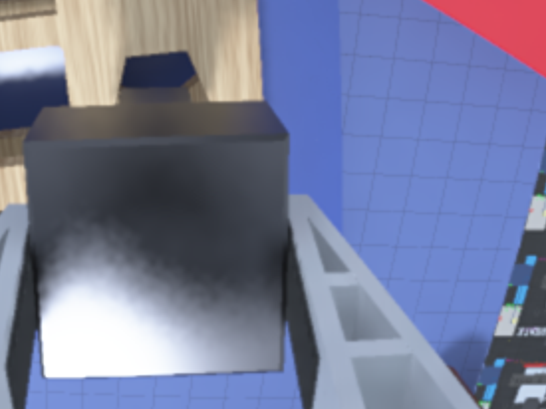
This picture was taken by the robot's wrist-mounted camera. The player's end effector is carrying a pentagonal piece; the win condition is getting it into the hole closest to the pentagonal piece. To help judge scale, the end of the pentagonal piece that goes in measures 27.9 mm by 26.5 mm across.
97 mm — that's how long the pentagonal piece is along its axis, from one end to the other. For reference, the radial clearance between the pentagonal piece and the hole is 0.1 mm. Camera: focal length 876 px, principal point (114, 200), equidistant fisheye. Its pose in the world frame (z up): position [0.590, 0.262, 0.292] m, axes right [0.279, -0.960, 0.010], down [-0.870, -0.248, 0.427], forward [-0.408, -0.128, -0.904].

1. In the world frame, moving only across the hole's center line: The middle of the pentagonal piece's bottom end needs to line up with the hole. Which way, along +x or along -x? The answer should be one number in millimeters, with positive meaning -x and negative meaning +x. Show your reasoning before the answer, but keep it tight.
Move right ≈ 3.0 mm, along [0.44, -0.90, 0.00]
Move farther from the camera ≈ -3.4 mm, along [-0.90, -0.44, 0.00]
x: 3.0 × 0.44 + -3.4 × -0.9 = 4.4 mm
=> -4.4
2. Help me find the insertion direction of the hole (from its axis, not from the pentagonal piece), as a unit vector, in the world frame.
[0.00, 0.00, -1.00]
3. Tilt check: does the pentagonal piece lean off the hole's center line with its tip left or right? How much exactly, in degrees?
right, 1°
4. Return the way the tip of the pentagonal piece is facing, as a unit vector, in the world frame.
[-0.12, -0.09, -0.99]
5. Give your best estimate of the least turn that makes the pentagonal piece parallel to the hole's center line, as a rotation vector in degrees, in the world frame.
[5, -7, 0]
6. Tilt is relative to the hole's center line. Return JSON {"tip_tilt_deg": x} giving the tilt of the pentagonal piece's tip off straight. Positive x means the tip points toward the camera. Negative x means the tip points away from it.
{"tip_tilt_deg": -9}
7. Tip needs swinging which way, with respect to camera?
Toward the camera.
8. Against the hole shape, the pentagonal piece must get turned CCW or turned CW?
CCW
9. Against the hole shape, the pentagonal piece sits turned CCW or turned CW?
CW
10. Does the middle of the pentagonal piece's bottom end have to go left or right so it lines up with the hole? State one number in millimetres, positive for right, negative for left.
3.0
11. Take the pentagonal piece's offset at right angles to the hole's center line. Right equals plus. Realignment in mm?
3.0 mm
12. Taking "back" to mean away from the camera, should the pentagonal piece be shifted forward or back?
forward
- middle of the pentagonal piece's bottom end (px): (155, 131)
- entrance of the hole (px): (160, 93)
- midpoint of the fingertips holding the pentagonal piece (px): (158, 229)
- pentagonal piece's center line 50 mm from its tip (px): (157, 183)
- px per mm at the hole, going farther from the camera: 3.3
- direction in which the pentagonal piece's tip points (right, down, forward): [0.04, -0.29, 0.96]
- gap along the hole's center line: 20.5 mm
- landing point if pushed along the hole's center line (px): (151, 106)
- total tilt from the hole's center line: 9°
